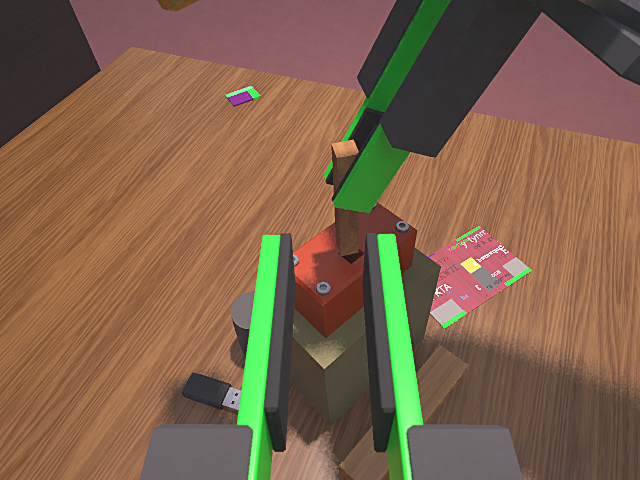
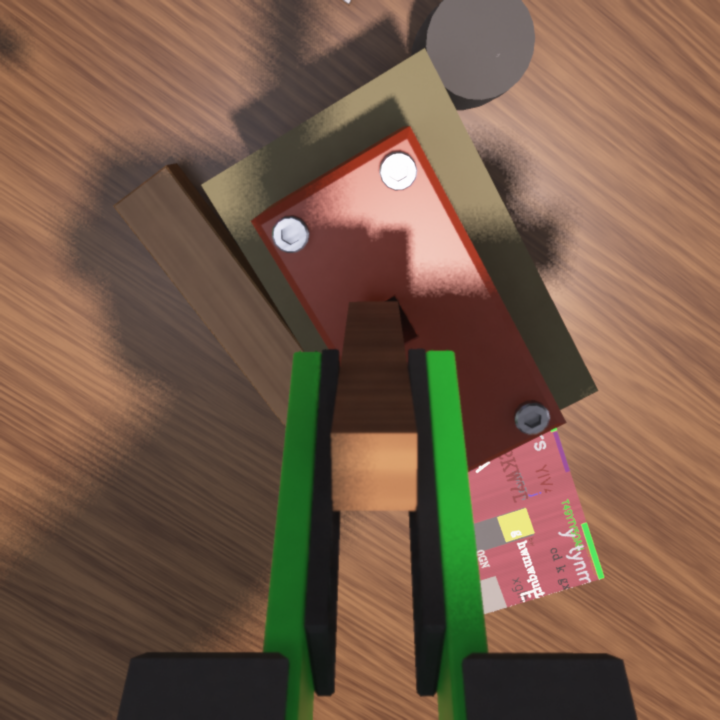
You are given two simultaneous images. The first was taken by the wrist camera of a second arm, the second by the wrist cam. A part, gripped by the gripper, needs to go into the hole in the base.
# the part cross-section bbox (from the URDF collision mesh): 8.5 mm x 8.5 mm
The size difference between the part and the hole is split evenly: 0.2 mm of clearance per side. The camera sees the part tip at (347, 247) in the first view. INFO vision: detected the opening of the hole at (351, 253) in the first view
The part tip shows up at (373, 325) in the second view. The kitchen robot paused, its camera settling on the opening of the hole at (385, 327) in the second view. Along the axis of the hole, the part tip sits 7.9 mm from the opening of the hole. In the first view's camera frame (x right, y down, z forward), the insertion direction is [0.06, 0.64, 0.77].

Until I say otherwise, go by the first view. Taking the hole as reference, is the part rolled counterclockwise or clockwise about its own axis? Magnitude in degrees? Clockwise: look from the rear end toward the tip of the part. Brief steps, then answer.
Across its tip, its midline runs from (338, 249) to (355, 245)
Matched to the hole, that would run from (340, 252) to (353, 242)
So it's rolled about 29° clockwise
Answer: Clockwise, 29°
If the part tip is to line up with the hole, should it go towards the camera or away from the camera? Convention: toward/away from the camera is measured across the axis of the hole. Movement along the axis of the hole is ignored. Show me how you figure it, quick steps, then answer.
The first view: tip at (347, 247), hole at (351, 253)
The second view: tip at (373, 325), hole at (385, 327)
Let g be the gap along the axis, d the offset away from the first view's camera, and s the offset to the right in the first view
s ≈ -1.9 mm
In the first view it looks 2.6 mm out along the axis: 0.62 g + 0.79 d + 0.01 s = 2.6
In the second view it looks -2.0 mm across the axis (right is positive): 0.95 d - 0.31 s = -2.0
Solving: g = 7.7 mm, d = -2.7 mm
Answer: Away
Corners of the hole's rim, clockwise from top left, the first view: (338, 253), (351, 243), (364, 253), (351, 263)
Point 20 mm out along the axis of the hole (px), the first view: (351, 225)
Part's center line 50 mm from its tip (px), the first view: (345, 165)
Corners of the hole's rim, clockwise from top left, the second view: (352, 319), (394, 295), (417, 336), (376, 359)
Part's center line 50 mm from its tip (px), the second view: (374, 440)
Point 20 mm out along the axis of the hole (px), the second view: (387, 360)
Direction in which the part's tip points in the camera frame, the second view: [0.02, -0.30, 0.95]
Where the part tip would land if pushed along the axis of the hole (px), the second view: (373, 314)
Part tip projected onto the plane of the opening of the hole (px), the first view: (347, 257)
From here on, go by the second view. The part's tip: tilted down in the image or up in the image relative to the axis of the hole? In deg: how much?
0°
